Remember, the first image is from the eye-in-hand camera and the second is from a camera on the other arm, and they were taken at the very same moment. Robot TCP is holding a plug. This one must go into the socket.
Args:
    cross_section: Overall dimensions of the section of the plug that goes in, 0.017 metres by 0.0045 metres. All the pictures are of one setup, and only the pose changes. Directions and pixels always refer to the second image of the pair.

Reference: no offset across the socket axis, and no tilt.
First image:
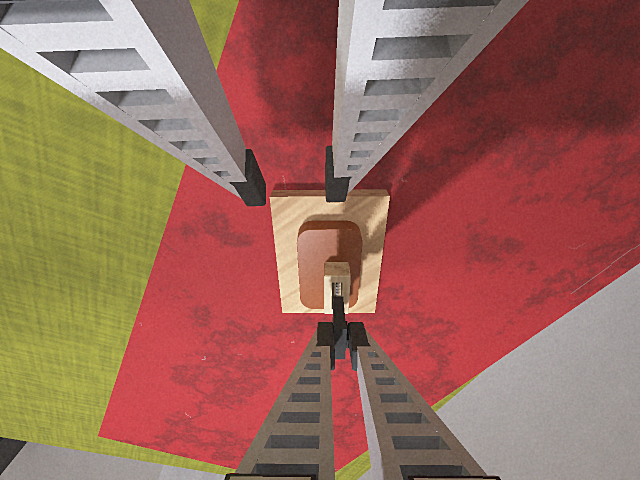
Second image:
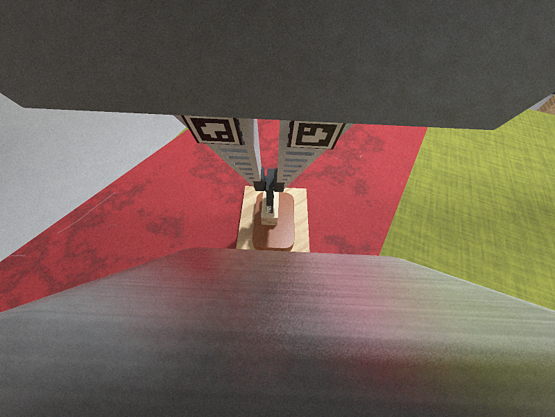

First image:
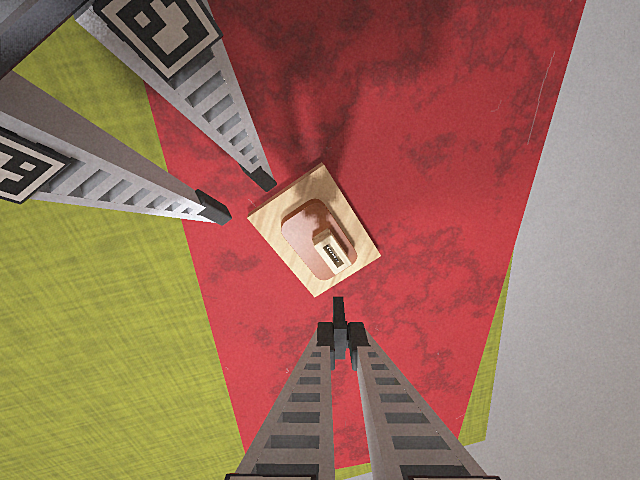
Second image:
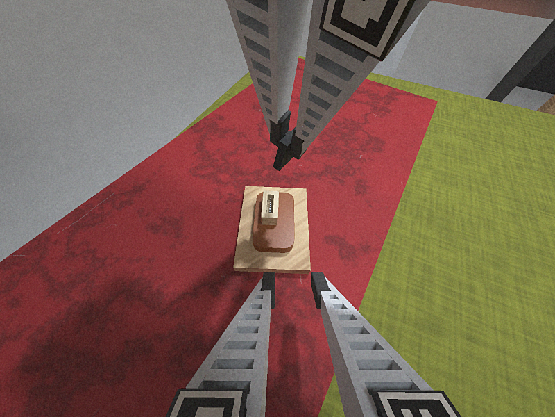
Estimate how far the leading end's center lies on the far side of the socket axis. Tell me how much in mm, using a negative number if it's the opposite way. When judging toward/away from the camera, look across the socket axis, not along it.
0

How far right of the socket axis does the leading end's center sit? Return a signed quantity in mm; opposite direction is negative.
8

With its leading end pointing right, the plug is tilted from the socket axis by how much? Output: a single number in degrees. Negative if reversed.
-11

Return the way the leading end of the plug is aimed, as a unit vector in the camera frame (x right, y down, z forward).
[-0.22, 0.53, 0.82]

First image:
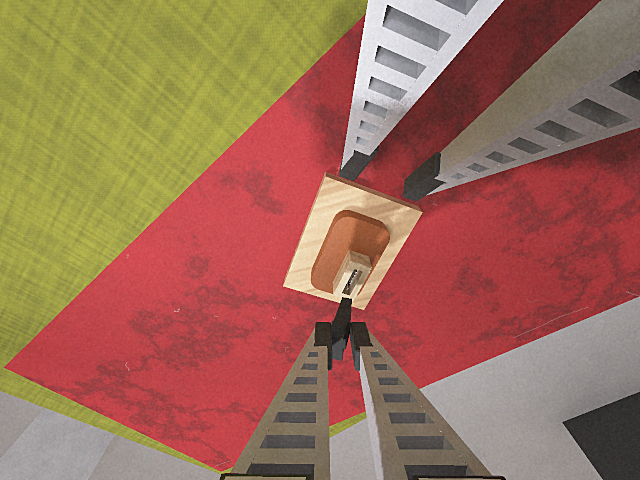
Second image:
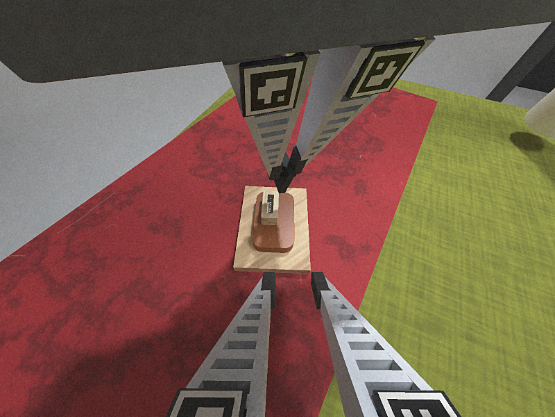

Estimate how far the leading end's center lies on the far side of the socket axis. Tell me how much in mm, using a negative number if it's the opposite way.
0

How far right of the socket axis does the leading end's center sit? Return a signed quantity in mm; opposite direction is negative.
5

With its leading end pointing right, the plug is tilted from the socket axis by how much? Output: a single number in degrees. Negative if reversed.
-16

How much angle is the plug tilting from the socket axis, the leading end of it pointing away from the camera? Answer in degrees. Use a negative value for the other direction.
-1

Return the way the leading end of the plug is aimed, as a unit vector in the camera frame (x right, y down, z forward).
[-0.31, 0.53, 0.79]

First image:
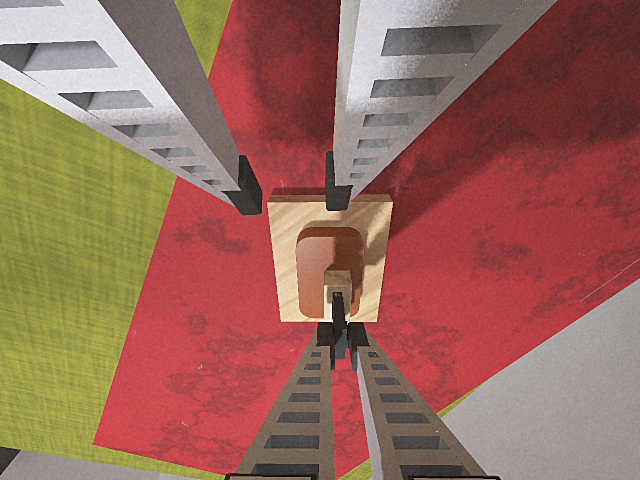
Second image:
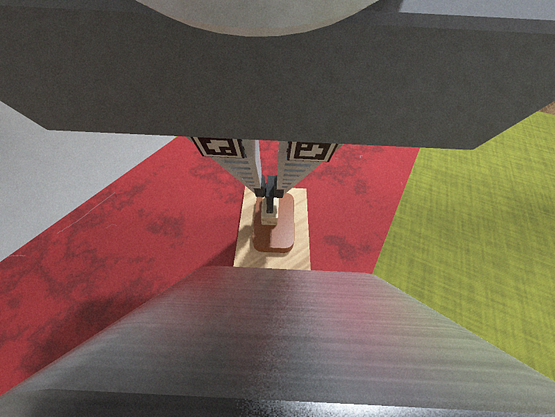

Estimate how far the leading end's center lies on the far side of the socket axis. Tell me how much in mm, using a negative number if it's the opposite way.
0

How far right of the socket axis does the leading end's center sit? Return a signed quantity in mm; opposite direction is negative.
0

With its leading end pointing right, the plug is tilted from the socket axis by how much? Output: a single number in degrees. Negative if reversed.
0

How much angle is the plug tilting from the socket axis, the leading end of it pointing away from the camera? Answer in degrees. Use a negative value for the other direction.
0

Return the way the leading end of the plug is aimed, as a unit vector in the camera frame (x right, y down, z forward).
[-0.03, 0.54, 0.84]

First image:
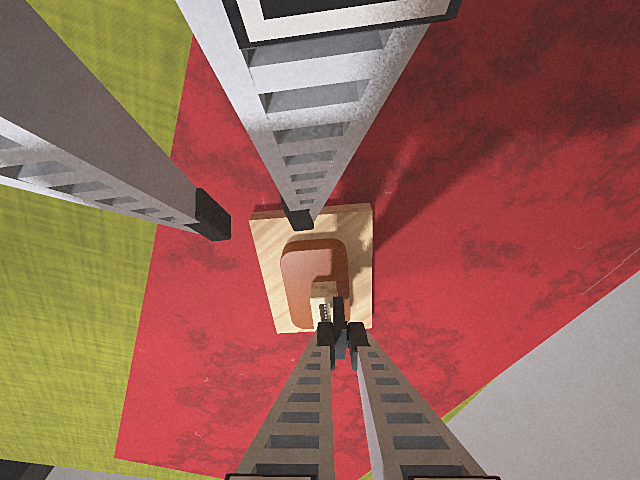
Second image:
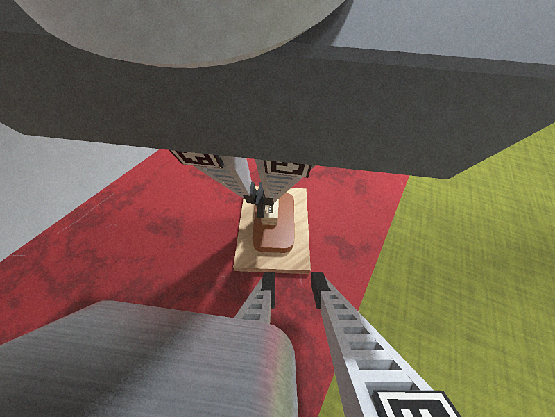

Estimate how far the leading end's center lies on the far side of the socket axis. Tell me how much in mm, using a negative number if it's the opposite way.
-4

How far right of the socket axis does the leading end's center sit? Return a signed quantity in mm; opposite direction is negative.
-6

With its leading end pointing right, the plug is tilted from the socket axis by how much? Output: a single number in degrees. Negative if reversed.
0

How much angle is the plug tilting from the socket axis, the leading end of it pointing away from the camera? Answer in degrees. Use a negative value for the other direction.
0

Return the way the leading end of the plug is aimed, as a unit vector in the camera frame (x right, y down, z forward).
[-0.03, 0.54, 0.84]
